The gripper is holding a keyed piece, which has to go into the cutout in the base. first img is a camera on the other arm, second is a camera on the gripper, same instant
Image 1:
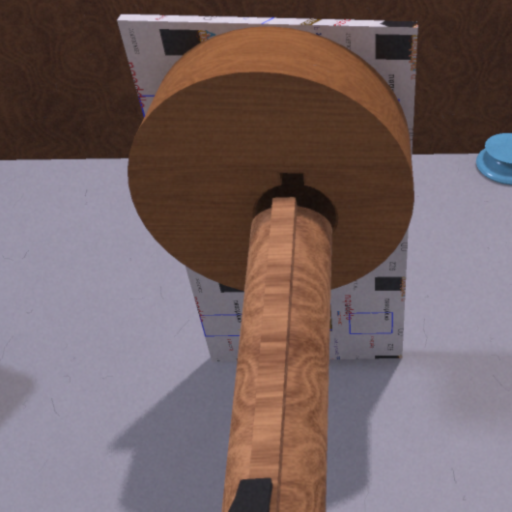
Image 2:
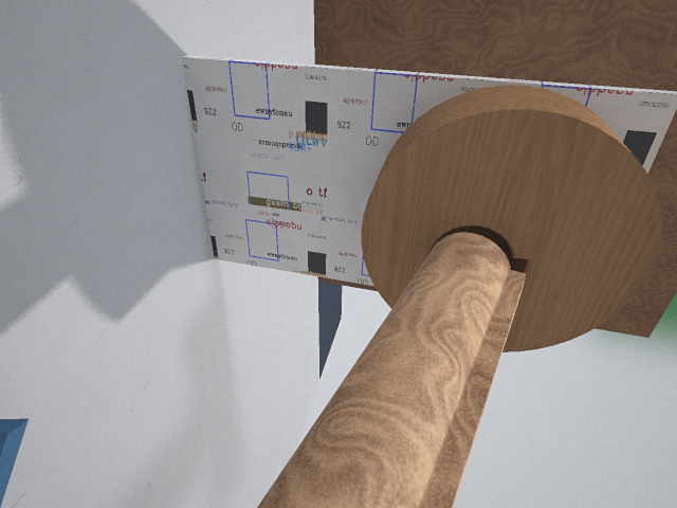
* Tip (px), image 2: (469, 267)
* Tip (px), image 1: (292, 227)
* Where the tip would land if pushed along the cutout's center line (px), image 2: (469, 259)

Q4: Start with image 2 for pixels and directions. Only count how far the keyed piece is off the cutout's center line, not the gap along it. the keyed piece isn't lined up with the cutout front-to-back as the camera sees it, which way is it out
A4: forward, toward the camera
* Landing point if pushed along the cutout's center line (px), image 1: (293, 218)
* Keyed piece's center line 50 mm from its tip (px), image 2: (429, 342)
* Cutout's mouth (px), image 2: (470, 261)
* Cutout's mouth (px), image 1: (295, 217)

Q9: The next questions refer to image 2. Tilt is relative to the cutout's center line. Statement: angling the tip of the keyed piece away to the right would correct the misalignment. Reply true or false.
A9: false

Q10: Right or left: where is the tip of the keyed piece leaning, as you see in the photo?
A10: right
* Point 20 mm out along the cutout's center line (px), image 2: (470, 289)
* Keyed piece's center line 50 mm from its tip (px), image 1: (285, 336)
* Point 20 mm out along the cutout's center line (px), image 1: (291, 249)
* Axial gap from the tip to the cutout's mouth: 5.9 mm

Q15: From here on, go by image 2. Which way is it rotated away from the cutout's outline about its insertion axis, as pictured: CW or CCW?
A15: CCW

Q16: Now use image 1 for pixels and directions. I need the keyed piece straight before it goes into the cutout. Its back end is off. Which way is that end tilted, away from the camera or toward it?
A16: Away from the camera.
